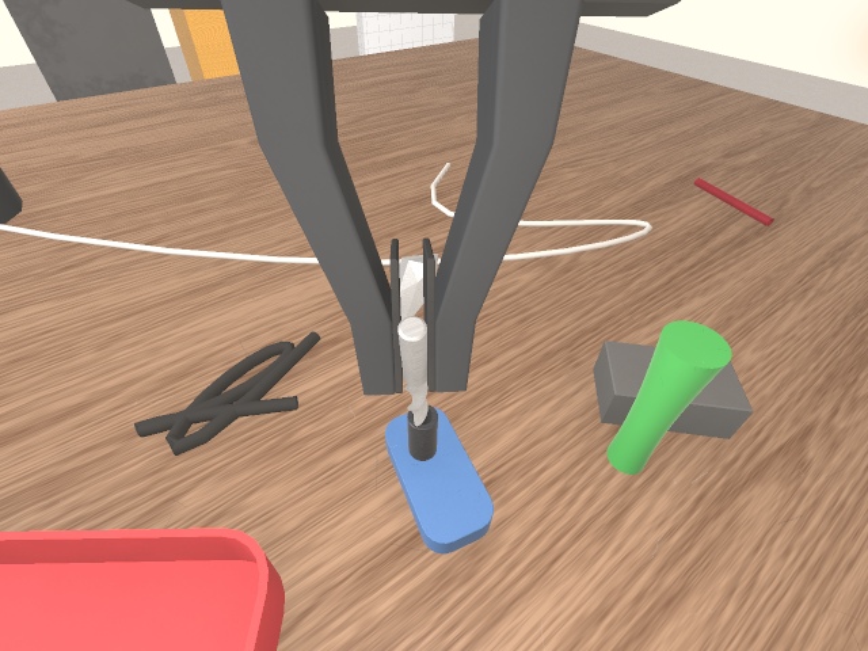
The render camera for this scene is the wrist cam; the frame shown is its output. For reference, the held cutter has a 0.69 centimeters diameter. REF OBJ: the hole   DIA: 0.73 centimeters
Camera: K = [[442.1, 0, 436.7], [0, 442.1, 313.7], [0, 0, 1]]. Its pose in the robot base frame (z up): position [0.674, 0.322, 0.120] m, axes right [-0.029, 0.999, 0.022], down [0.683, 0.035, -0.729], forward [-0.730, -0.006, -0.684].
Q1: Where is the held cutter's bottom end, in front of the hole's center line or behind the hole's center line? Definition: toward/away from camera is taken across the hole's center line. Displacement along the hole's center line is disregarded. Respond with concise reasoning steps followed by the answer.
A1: Leading end at (418, 417), hole at (422, 416)
Gap along the axis ≈ 2.3 mm
Pushed straight in, it lands at (418, 420)
Its miss has a component of 4.7 px toward the viewer
Scale that way ≈ 2.37 px/mm
Offset = 4.7 / 2.37 = 2.0 mm
Answer: In front
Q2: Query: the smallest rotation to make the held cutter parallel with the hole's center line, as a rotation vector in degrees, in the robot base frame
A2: [0, -15, 0]
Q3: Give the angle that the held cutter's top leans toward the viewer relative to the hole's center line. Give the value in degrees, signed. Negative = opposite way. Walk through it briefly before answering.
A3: Leading end at (418, 417)
50 mm back along its center line: (414, 353)
If it were straight, that would be at (416, 314)
The difference has a component of 34.0 px toward the viewer
At about 2.66 px/mm, that's 34.0 / 2.66 = 12.8 mm
Its top leans asin(12.8 / 50) = 15° that way, so its leading end points away from the viewer
Answer: 15
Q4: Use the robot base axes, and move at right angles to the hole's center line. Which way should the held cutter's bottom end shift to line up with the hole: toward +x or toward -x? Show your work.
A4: Move to the right ≈ 1.6 mm, along [-0.06, 1.00, 0.00]
Move away from the viewer ≈ 2.0 mm, along [-1.00, -0.06, 0.00]
x: 1.6 × -0.06 + 2.0 × -1.0 = -2.1 mm
Answer: -x
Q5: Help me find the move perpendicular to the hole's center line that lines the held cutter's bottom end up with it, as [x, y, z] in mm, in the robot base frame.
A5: [-2.1, 1.5, 0.0]
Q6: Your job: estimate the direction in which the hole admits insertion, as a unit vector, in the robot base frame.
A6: [0.00, 0.00, -1.00]
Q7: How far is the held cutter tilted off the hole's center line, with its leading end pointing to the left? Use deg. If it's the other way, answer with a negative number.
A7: -1
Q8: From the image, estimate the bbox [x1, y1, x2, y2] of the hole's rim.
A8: [412, 407, 432, 424]
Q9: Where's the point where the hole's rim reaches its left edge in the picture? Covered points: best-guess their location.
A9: (412, 416)
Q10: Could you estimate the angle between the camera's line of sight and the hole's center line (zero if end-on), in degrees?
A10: 34 degrees
